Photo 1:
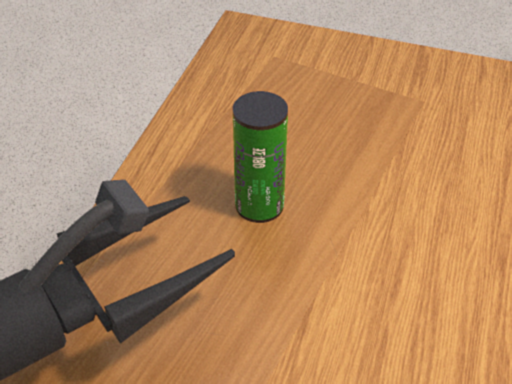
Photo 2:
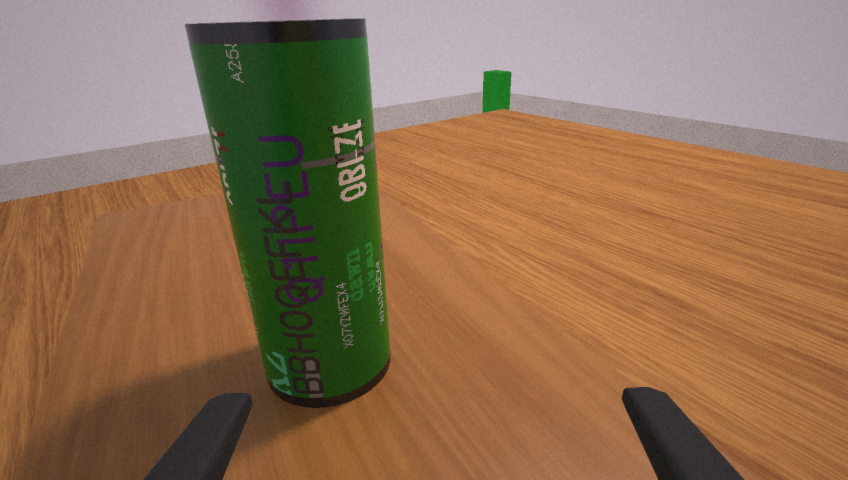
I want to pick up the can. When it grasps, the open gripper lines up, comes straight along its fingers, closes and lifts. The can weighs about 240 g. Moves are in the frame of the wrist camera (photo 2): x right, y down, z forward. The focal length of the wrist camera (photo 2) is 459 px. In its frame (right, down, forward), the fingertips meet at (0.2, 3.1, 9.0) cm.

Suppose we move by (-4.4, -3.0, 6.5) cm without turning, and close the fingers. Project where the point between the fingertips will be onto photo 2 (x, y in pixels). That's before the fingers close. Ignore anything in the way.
(300, 241)

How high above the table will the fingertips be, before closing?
6.7 cm

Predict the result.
A finger catches its edge, and pushes it aside.

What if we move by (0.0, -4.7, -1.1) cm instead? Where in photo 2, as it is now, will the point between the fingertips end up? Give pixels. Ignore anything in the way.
(437, 148)

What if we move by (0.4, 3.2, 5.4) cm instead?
(443, 441)
